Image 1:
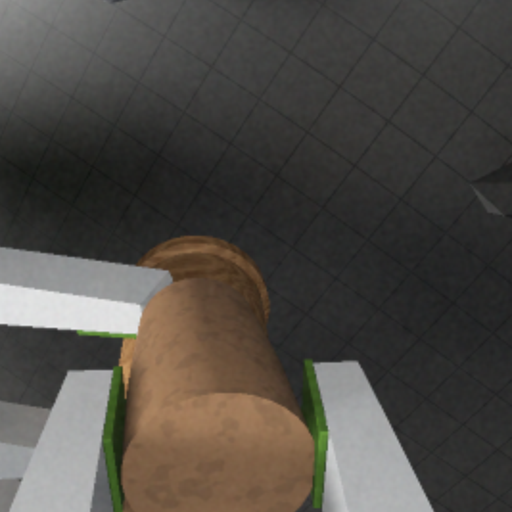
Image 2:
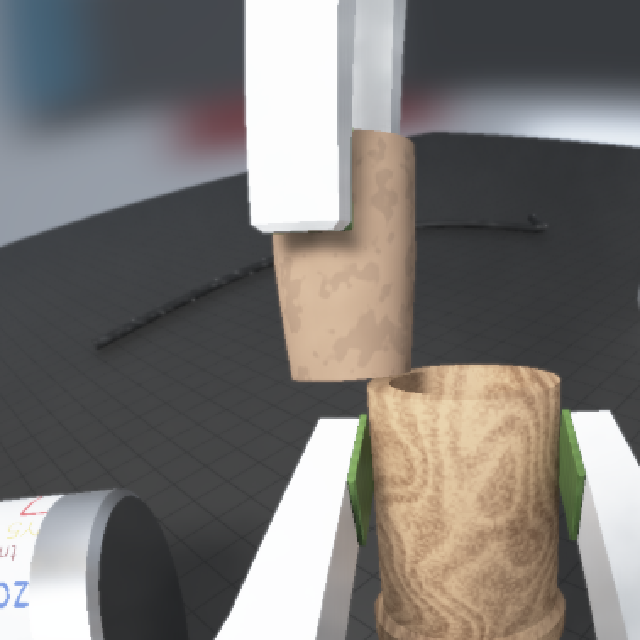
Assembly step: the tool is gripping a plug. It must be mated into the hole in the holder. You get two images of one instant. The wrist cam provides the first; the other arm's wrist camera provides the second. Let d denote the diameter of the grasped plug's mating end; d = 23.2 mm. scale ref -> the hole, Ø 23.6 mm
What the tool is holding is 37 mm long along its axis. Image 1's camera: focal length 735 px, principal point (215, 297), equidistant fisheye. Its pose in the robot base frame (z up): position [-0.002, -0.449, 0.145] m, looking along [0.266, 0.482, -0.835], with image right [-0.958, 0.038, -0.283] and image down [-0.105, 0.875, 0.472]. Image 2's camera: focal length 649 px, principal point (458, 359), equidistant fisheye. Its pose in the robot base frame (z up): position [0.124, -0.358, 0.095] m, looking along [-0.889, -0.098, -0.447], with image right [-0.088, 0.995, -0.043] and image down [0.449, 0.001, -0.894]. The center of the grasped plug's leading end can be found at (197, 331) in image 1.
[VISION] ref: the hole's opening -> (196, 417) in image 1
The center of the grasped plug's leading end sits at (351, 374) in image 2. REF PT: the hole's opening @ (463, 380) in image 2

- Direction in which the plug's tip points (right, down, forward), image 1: [-0.10, -0.44, 0.89]

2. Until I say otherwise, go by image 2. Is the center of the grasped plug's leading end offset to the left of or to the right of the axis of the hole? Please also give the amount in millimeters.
Left, 18.1 mm

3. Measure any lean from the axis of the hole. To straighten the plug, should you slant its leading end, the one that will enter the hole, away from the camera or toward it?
away

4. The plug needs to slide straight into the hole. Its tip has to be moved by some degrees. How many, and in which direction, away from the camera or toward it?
5 degrees, away from the camera.
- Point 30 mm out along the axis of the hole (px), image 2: (458, 189)
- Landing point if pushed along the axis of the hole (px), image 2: (351, 379)

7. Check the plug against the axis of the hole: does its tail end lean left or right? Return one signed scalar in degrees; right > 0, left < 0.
-1

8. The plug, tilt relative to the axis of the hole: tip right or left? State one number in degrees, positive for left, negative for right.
-1
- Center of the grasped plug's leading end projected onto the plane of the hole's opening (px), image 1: (197, 328)

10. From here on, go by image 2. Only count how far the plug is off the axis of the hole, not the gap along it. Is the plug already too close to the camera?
No
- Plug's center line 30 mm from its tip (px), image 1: (214, 439)
